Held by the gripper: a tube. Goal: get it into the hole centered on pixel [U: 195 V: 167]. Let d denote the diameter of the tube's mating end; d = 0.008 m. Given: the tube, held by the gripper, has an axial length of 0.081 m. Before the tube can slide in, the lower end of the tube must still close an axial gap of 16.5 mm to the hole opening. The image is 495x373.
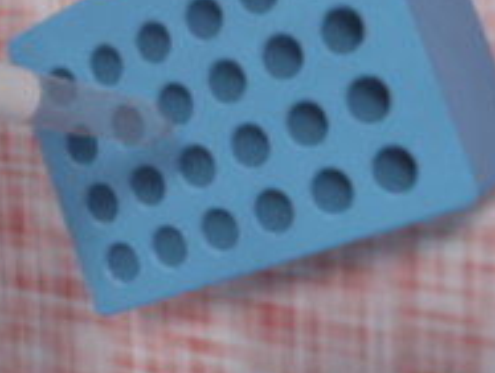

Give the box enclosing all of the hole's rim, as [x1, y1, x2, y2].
[177, 146, 213, 188]

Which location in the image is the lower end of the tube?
(169, 128)

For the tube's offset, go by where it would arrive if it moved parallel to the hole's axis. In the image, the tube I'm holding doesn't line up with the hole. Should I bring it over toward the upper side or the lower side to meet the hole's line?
lower

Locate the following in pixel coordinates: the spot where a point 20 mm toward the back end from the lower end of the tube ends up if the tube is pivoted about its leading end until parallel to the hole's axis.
(99, 144)

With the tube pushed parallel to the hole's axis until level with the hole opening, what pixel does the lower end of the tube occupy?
(216, 117)

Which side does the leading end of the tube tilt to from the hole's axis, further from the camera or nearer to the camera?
further

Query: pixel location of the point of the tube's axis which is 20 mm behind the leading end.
(102, 113)

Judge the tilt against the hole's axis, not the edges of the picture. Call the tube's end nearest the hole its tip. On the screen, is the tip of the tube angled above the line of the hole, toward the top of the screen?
No

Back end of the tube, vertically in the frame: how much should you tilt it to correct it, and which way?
14°, down

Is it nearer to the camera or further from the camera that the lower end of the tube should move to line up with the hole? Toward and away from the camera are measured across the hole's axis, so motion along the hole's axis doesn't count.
further

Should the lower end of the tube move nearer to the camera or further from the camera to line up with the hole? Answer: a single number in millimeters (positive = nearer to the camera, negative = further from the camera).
-8

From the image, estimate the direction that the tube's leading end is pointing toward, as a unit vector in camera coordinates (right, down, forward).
[0.43, 0.16, 0.89]
